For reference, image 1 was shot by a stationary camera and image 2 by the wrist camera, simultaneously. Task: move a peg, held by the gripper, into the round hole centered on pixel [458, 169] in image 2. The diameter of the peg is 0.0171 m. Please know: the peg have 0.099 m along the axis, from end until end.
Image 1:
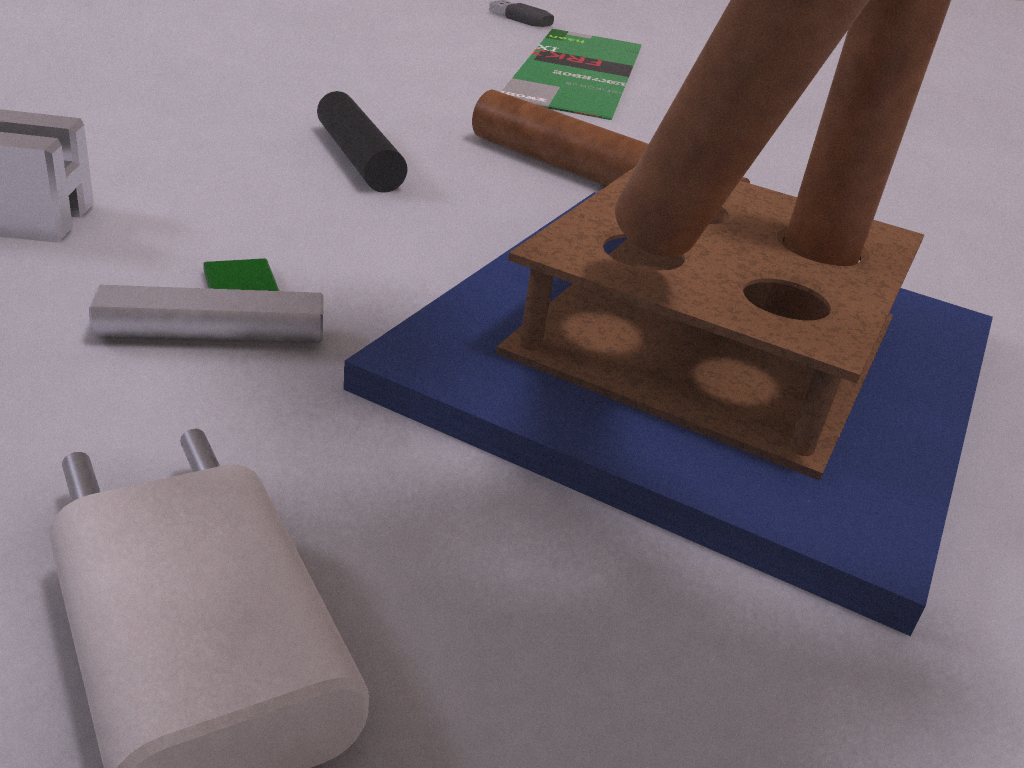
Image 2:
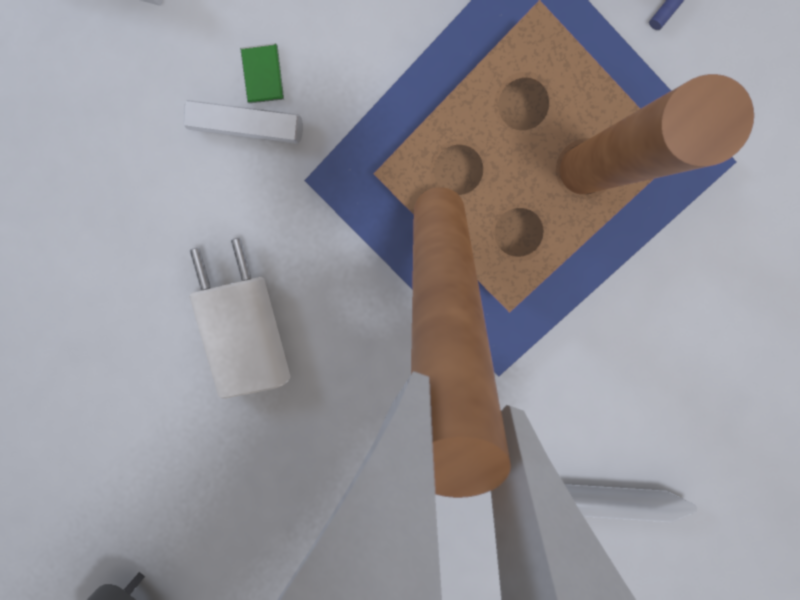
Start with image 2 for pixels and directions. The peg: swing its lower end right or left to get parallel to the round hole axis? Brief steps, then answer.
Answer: Lower end at (439, 211)
50 mm back along its center line: (446, 298)
If it were straight, that would be at (439, 204)
The difference has a component of 7.7 px right
At about 4.13 px/mm, that's 7.7 / 4.13 = 1.9 mm
Its back end leans asin(1.9 / 50) = 2° that way, so its lower end points left
Answer: right

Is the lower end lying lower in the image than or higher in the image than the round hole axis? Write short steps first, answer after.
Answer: Lower end at (439, 211), round hole at (458, 169)
Gap along the axis ≈ 13.1 mm
Pushed straight in, it lands at (439, 212)
Its miss has a component of 42.6 px toward the bottom of the picture
Scale that way ≈ 2.83 px/mm
Offset = 42.6 / 2.83 = 15.1 mm
Answer: lower

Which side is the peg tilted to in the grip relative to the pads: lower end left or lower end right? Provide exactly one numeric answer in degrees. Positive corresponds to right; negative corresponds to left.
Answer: 0

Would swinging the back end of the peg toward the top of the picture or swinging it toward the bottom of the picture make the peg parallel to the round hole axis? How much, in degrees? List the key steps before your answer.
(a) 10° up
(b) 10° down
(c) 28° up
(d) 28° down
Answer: Lower end at (439, 211)
50 mm back along its center line: (446, 298)
If it were straight, that would be at (439, 204)
The difference has a component of 95.3 px toward the bottom of the picture
At about 4.13 px/mm, that's 95.3 / 4.13 = 23.1 mm
Its back end leans asin(23.1 / 50) = 28° that way, so its lower end points toward the top of the picture
Answer: c
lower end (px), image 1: (656, 220)
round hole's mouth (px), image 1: (644, 247)
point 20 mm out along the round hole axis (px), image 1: (664, 157)
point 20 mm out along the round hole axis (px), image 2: (461, 162)
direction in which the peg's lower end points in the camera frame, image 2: [0.03, -0.59, 0.81]
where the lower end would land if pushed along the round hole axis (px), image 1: (643, 281)
